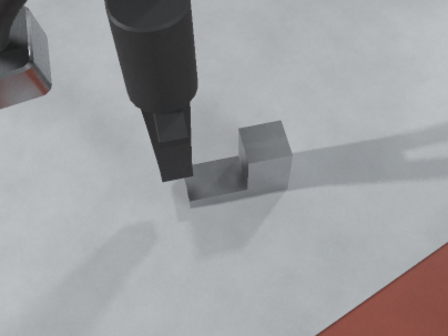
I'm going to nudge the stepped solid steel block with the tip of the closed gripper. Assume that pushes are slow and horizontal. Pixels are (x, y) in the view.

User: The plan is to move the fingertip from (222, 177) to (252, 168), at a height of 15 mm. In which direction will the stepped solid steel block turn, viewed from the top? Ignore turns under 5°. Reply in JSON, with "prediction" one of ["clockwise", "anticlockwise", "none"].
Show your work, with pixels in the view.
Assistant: In the view, it goes mostly right.
The center of mass is at (251, 165).
The push's line passes through the center of mass.
Pushing right, through the center of mass, slides it with almost no turn.
Answer: {"prediction": "none"}
